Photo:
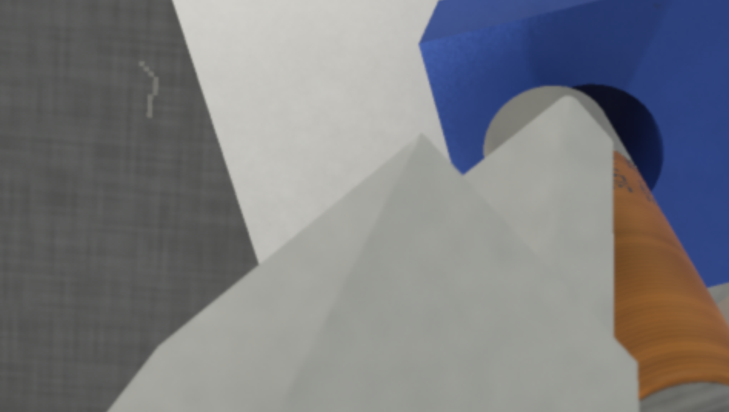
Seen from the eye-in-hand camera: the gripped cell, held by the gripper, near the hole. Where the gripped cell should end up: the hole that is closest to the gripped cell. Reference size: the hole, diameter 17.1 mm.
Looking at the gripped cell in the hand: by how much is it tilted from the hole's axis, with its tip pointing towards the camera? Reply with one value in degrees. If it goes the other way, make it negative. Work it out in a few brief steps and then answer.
If it were straight, the gripped cell would be seen about 16° from end-on
It's seen about 27° from end-on
Its tail end leans 27 - 16 = 11° away from the camera, so its tip points towards the camera
Answer: +11
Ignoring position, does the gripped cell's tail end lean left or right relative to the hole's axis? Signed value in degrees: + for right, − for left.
+6
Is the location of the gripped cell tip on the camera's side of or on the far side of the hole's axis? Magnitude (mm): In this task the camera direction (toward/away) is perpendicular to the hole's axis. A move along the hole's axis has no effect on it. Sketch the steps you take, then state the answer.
Tip at [547, 144], hole at [591, 155]
Gap along the axis ≈ 5.3 mm
Pushed straight in, it lands at [545, 131]
Its miss has a component of 33.4 px towards the camera
Scale that way ≈ 8.25 px/mm
Offset = 33.4 / 8.25 = 4.0 mm
Answer: Camera's side, 4.0 mm
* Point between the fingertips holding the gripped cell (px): [615, 260]
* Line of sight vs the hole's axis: 17°
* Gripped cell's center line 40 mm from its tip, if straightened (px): [572, 299]
